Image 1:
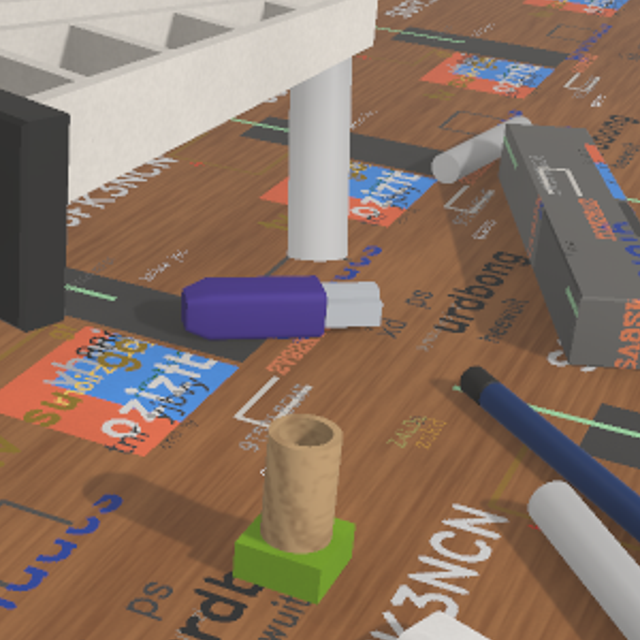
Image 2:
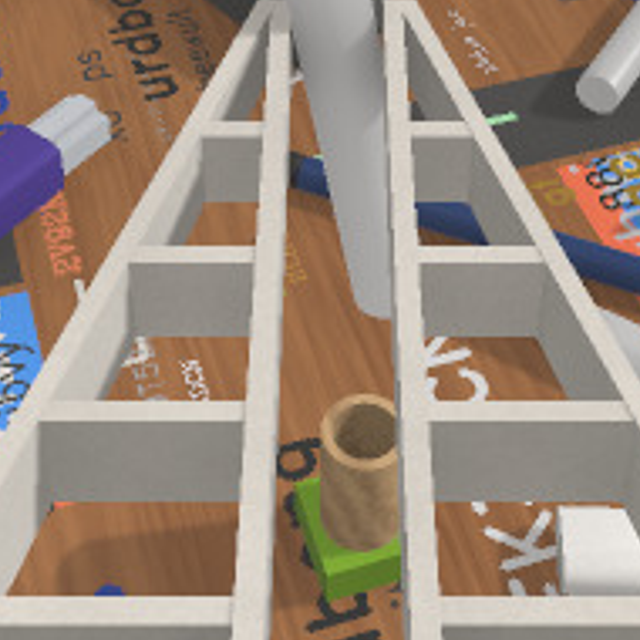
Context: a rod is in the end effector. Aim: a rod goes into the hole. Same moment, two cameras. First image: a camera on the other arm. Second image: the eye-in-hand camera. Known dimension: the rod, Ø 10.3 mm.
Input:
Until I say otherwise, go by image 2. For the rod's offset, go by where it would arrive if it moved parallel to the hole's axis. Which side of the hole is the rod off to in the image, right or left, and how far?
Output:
Right, 2.7 mm
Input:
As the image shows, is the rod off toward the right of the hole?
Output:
Yes
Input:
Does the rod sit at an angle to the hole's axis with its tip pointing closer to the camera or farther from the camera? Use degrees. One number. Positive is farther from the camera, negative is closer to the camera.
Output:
-7
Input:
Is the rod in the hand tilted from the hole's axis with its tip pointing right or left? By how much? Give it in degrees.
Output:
12° right
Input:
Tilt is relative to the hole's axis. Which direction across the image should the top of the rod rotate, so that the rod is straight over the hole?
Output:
Right
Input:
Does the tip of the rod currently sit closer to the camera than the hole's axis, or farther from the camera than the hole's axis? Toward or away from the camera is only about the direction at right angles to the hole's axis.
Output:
closer
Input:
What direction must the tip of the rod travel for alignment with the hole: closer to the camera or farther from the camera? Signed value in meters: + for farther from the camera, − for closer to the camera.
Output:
0.0042
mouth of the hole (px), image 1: (305, 432)
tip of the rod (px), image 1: (317, 255)
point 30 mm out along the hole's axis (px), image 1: (319, 286)
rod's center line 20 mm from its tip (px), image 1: (319, 139)
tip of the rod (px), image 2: (391, 291)
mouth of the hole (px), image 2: (365, 431)
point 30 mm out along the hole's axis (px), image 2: (371, 304)
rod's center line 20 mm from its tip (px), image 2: (366, 177)
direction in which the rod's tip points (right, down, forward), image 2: [0.18, 0.85, 0.50]
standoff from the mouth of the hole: 0.0379 m
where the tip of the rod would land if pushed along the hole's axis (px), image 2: (381, 455)
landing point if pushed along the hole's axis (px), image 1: (299, 444)
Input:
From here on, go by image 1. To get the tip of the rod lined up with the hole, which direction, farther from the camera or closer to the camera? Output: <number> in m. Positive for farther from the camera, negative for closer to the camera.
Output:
0.0049
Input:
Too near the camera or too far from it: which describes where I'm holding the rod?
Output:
Too near the camera.
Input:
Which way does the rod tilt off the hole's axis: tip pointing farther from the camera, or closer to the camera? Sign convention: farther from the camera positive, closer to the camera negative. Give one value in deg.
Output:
-13
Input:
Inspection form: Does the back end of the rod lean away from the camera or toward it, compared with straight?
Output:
The back end leans 13° away from the camera.
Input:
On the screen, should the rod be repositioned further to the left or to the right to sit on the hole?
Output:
It should be repositioned further to the right.
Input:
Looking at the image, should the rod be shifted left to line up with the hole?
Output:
No
